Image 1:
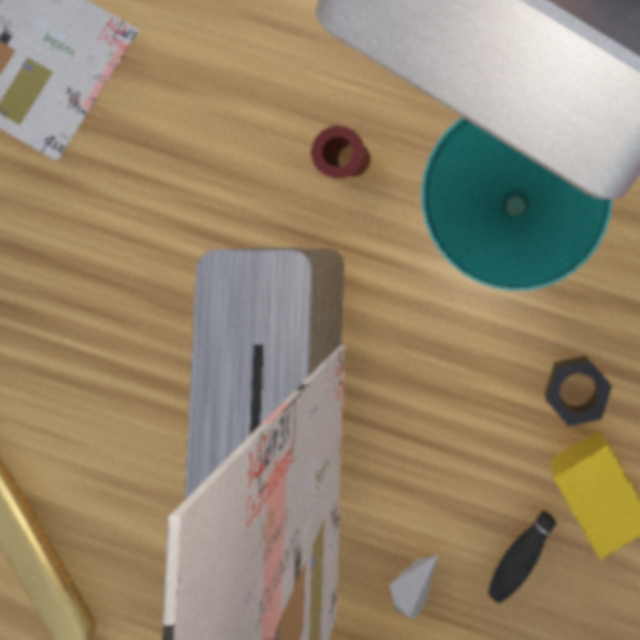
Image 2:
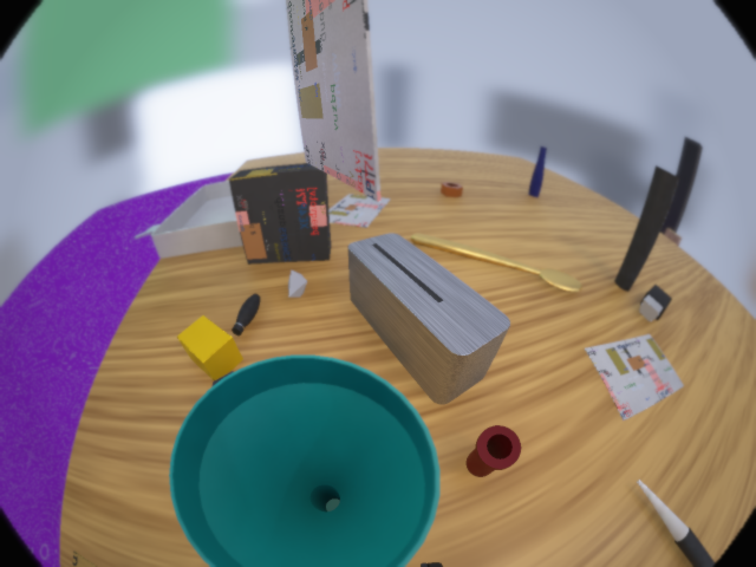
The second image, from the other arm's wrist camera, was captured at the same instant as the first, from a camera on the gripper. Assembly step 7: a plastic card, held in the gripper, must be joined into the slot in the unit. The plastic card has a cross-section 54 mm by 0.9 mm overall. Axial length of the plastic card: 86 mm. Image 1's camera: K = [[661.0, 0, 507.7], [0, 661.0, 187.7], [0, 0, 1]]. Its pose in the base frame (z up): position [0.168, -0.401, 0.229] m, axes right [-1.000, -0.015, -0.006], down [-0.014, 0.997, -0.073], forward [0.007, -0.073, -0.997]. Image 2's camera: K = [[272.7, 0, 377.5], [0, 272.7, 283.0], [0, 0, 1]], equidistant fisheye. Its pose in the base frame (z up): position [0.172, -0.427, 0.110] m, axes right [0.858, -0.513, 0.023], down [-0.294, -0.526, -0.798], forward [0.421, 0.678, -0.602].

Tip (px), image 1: (338, 477)
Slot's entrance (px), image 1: (254, 444)
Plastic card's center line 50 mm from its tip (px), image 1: (275, 614)
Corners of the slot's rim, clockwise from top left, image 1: (253, 344), (263, 344), (255, 547), (244, 547)
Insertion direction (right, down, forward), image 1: [0.01, 0.07, 1.00]
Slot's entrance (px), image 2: (403, 268)
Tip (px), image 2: (333, 176)
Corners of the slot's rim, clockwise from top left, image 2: (371, 244), (376, 243), (443, 300), (438, 302)
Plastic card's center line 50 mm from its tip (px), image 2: (315, 14)
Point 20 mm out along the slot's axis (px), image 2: (406, 231)
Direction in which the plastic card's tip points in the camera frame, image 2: [0.06, 0.77, 0.64]
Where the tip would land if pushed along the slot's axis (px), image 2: (341, 306)
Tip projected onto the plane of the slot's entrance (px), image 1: (386, 410)
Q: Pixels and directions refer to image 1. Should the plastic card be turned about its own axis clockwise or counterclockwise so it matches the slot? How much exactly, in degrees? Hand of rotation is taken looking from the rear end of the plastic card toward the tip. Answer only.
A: 0°
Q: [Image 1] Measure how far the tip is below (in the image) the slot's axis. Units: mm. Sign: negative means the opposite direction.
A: -9.5
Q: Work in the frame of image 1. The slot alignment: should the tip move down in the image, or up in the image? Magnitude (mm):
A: Down, 9.5 mm
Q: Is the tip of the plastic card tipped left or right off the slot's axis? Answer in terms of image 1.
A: Left
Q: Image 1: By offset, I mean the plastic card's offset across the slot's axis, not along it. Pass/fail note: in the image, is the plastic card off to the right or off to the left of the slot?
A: Off to the right
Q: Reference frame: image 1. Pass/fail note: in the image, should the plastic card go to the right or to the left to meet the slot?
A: To the left
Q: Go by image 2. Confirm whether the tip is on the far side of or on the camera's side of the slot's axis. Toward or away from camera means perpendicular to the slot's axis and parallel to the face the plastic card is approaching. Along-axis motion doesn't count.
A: Camera's side
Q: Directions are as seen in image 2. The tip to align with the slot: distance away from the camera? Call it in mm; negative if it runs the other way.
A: +27.9
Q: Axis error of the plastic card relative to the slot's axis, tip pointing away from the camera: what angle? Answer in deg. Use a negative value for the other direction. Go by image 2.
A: +3
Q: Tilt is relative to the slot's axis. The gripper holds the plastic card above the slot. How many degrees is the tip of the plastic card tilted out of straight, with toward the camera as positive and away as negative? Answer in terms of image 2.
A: -3°
